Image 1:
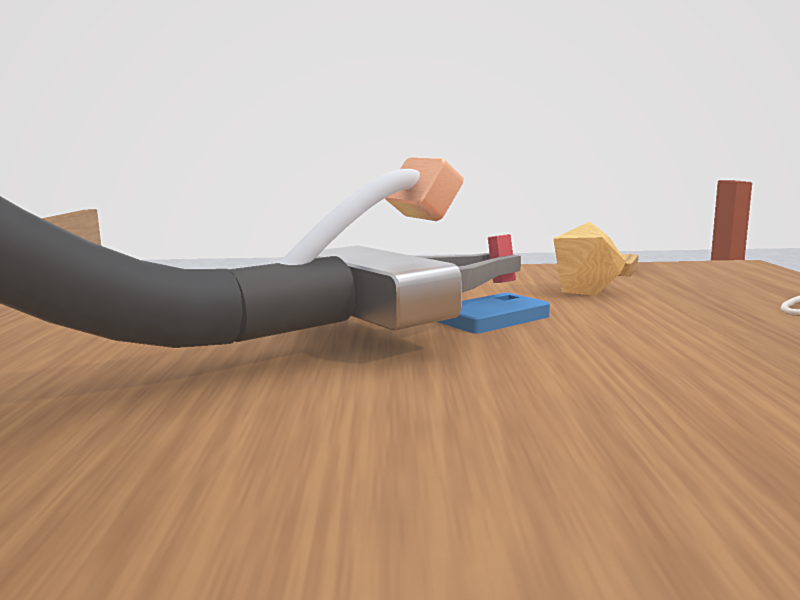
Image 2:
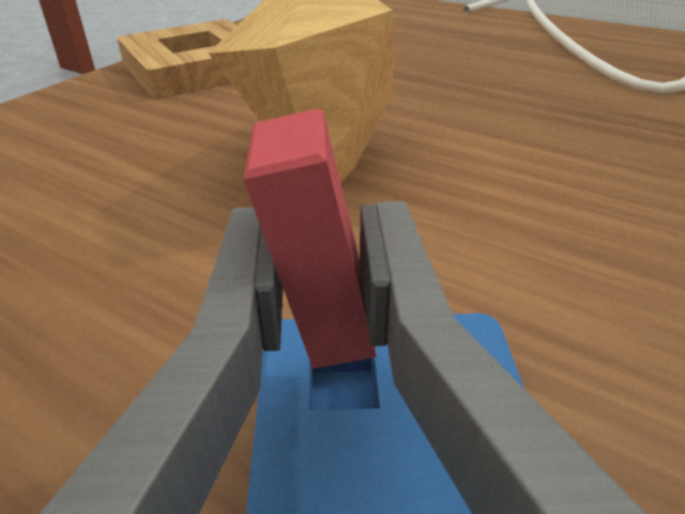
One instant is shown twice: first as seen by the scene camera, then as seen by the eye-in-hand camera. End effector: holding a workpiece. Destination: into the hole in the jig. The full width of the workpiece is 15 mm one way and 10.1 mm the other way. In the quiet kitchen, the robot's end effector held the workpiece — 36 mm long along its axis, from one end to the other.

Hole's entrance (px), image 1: x=506, y=297
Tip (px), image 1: x=504, y=281
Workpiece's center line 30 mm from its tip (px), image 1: x=499, y=242
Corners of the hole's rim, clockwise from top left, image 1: x=493, y=297, x=509, y=294, x=520, y=297, x=504, y=300
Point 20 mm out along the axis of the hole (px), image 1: x=507, y=272
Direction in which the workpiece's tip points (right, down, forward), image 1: [0.13, 0.99, 0.06]
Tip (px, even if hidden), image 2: x=342, y=331
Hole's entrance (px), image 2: x=342, y=370
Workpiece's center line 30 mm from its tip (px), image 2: x=296, y=175
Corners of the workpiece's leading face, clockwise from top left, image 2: x=316, y=308, x=364, y=299, x=372, y=357, x=318, y=367
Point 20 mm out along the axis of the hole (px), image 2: x=341, y=288
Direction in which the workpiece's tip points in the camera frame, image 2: [0.21, 0.77, 0.60]
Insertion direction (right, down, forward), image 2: [0.02, 0.79, 0.61]
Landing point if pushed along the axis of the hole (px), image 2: x=343, y=382
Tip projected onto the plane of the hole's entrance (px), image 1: x=504, y=298

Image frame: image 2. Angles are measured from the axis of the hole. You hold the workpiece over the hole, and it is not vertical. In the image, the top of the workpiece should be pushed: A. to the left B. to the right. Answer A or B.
B

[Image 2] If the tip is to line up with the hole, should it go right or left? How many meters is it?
Left, 0.0001 m

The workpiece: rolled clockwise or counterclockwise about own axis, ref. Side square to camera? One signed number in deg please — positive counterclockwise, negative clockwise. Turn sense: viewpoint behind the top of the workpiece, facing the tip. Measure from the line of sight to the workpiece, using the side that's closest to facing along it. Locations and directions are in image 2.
-8.6

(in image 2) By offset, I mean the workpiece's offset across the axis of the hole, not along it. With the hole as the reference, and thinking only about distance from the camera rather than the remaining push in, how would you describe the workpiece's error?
Closer to the camera than the target

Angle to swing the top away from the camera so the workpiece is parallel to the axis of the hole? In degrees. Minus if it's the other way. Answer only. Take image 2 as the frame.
0.2

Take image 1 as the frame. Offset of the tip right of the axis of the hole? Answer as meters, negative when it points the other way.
-0.0018

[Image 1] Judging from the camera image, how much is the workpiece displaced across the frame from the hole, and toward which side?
1.8 mm toward the left
